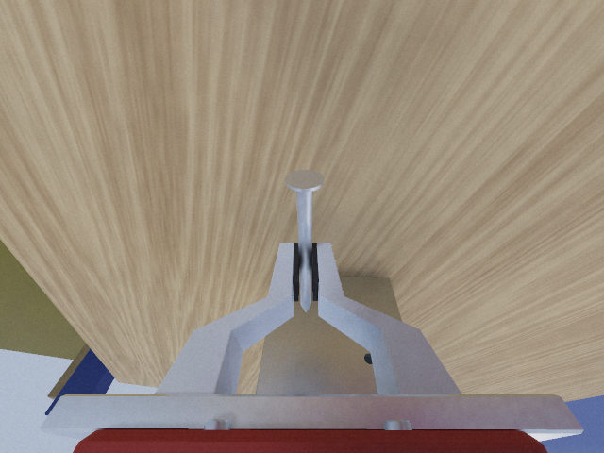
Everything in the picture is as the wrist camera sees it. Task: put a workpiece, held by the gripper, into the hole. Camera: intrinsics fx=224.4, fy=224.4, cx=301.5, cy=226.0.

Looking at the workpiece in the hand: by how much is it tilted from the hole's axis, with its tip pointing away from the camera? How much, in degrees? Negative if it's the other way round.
-1
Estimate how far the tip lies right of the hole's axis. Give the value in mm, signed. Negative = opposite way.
-38.1
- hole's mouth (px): (369,358)
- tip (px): (306,311)
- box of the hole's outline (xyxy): [364, 353, 374, 364]
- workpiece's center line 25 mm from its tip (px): (305,282)
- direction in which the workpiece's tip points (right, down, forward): [0.02, 0.76, 0.65]
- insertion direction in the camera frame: [0.02, 0.75, 0.67]
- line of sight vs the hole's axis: 22 deg
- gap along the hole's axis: 36.8 mm
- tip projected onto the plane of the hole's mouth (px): (306,341)
